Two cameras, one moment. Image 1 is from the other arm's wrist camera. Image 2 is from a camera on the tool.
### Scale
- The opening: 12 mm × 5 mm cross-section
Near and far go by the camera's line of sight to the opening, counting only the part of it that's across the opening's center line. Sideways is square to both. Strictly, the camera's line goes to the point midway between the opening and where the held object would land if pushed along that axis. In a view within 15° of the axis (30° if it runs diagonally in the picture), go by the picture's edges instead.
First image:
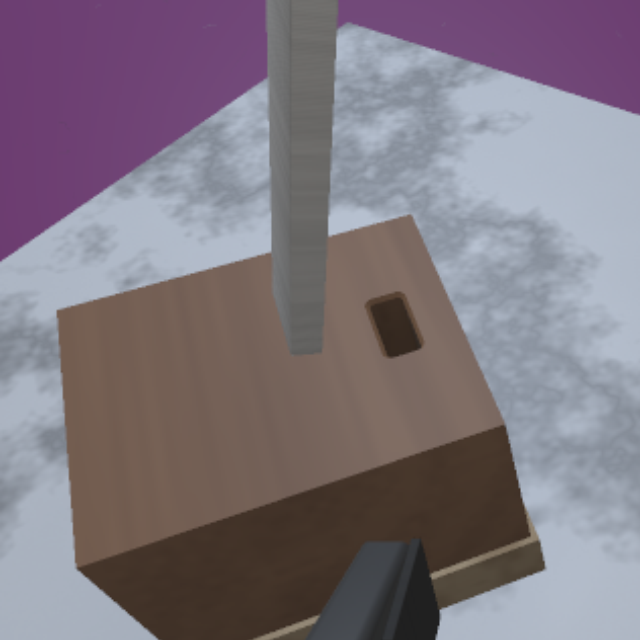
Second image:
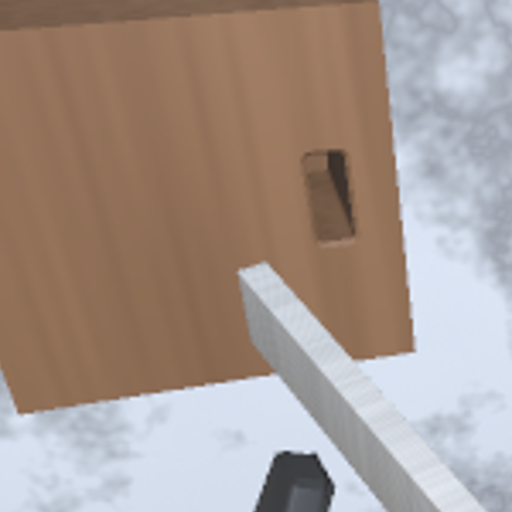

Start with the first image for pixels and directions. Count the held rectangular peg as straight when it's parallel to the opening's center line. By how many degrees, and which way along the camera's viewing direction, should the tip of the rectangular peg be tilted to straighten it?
9° toward the camera

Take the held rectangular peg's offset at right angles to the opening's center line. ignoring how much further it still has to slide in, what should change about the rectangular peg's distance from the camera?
make it farther

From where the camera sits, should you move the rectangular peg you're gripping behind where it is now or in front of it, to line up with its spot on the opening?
Behind

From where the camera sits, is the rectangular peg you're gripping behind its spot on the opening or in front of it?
In front

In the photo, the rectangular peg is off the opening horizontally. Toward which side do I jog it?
The right side

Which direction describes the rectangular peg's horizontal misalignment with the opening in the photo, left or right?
Left

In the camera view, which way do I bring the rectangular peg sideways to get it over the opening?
To the right

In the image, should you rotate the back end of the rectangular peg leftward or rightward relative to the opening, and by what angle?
Leftward, 17°
